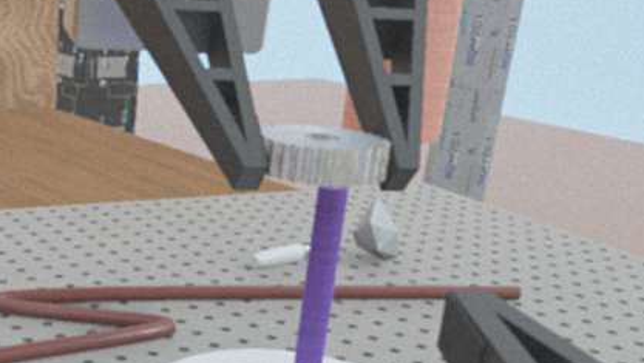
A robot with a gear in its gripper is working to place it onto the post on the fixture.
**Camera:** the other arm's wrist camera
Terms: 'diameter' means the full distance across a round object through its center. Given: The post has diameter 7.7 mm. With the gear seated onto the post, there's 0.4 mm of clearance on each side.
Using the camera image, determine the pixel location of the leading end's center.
x=317, y=171
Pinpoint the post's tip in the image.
x=333, y=186
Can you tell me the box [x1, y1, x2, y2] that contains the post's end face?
[318, 182, 349, 190]
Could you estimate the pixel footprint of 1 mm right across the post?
4.1
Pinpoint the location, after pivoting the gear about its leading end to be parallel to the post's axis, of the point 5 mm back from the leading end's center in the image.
x=320, y=149
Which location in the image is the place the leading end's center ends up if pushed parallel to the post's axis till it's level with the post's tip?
x=312, y=203
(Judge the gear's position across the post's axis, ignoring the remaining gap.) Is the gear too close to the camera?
Yes.
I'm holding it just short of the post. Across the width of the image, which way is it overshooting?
To the left.
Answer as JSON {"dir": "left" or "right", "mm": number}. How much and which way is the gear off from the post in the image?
{"dir": "left", "mm": 4.3}
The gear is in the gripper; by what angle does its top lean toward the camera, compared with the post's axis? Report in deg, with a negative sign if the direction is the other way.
0.0
